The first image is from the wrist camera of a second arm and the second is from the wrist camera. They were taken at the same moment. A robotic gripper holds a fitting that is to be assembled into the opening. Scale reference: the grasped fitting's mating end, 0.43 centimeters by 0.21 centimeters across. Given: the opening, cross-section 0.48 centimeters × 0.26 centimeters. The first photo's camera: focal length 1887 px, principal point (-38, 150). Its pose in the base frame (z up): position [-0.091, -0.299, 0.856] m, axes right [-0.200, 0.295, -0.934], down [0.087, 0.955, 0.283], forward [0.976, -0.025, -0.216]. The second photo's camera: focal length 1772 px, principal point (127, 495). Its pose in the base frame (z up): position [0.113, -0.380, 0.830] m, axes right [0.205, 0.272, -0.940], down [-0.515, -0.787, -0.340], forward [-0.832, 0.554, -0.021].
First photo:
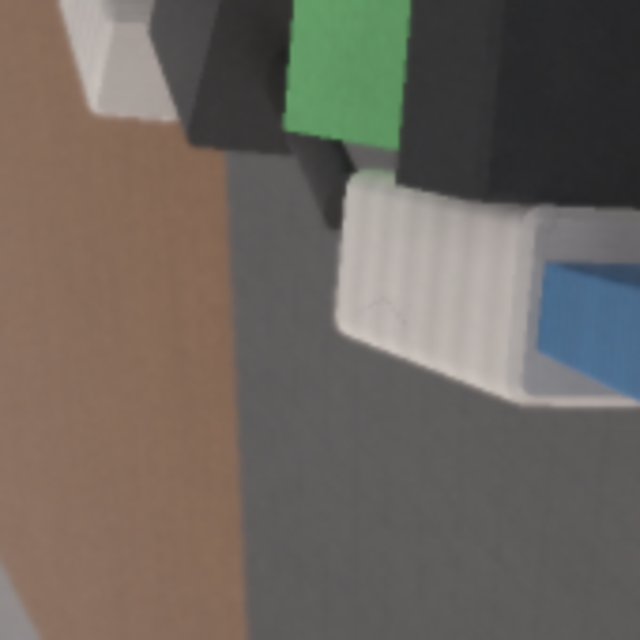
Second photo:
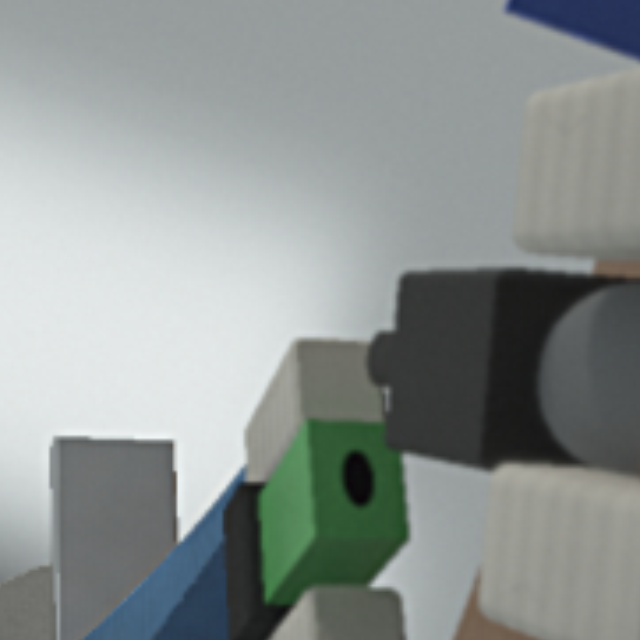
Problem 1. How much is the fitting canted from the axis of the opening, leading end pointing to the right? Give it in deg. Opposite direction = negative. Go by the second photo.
-6

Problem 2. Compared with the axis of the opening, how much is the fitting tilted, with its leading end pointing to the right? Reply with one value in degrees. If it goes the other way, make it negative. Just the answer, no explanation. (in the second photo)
-6

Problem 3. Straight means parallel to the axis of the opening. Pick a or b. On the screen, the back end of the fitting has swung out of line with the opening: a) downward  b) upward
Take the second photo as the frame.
a

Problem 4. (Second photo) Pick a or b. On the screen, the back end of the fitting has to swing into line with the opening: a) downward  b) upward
b

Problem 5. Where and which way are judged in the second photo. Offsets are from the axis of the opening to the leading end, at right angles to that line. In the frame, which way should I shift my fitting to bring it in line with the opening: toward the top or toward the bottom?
bottom

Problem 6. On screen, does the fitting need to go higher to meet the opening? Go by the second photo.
No

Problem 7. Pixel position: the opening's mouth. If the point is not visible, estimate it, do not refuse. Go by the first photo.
(351, 48)

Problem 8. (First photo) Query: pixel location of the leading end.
(343, 201)

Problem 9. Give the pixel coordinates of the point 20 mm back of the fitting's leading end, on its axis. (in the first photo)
(265, 36)

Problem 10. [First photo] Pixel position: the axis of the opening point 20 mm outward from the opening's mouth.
(216, 39)

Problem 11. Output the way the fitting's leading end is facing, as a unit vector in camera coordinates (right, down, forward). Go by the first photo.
[0.09, 0.53, -0.84]

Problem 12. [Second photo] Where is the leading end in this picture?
(378, 358)

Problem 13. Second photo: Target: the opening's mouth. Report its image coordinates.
(358, 478)

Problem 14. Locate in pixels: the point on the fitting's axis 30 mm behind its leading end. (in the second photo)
(573, 375)

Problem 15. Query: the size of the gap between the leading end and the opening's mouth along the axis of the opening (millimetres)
3 mm

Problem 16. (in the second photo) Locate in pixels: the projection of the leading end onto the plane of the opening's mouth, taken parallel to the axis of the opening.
(369, 373)

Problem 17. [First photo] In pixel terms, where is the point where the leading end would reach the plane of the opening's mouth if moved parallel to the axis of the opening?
(363, 206)
